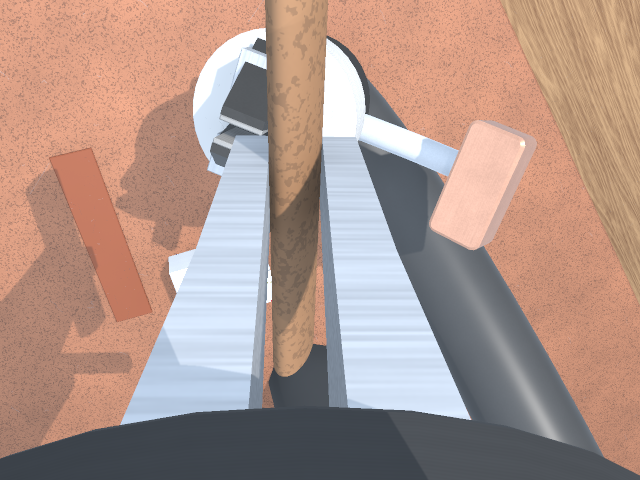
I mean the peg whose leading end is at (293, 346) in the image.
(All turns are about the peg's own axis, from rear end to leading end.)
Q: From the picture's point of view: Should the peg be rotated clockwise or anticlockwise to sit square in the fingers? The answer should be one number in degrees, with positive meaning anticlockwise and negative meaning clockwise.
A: 17
